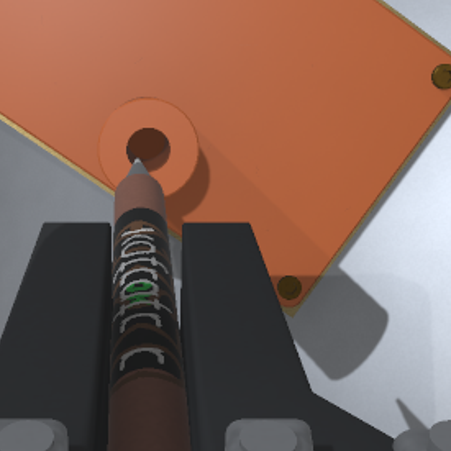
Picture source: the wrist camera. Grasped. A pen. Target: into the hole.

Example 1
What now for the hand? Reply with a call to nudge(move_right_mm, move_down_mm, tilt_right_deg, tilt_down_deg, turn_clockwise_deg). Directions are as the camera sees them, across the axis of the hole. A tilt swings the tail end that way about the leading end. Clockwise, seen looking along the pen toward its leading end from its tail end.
nudge(2.4, -1.1, -1, -15, 0)
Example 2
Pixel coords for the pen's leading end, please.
(137, 160)
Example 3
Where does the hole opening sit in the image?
(148, 149)
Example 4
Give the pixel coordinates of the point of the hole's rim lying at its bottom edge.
(148, 172)
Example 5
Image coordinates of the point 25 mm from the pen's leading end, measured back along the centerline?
(139, 206)
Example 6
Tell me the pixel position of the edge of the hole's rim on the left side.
(126, 149)
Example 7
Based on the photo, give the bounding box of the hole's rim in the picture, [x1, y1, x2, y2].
[126, 127, 170, 171]
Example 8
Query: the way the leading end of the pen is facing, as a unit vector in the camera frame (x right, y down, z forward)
[-0.02, -0.43, 0.90]
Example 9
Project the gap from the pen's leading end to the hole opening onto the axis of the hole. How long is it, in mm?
Hard to tell from nearly end-on: roughly 3 to 24 mm. A side view would settle it.
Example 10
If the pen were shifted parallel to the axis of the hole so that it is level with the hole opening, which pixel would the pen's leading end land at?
(137, 154)
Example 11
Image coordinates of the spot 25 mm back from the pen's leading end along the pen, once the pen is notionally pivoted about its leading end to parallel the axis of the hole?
(137, 171)
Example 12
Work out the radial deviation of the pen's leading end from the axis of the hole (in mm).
2.7
